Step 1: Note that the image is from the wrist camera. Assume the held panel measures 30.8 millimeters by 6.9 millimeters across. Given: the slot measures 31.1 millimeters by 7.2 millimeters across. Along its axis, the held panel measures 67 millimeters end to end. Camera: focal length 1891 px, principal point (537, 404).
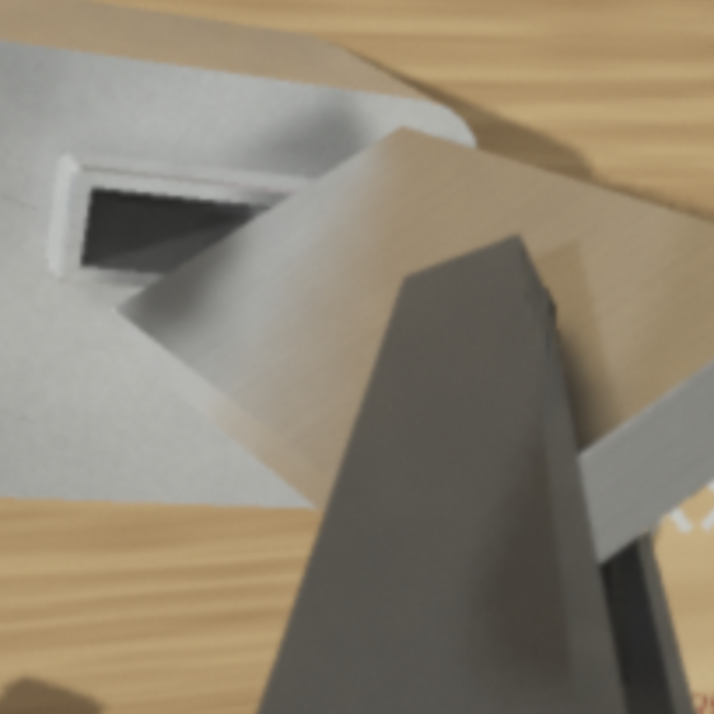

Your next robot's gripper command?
Swing the held panel's back end 4° to the left and 5° toward the bottom of the picture, pivoting on its tip. Twist it 37° clockwise, as seen from its back end. Move the held panel 1.1 mm to the left. Then guide it straight in.
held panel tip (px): (278, 246)
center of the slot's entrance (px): (257, 244)
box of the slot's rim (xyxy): [79, 186, 422, 296]
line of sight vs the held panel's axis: 23°
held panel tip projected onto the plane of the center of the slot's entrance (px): (268, 238)
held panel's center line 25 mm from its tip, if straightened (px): (371, 332)
